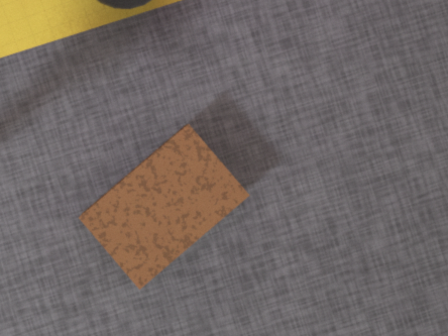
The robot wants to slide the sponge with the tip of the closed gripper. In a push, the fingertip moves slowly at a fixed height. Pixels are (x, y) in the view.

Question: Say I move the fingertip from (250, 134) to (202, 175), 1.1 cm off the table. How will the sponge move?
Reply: It slides along with almost no turn.
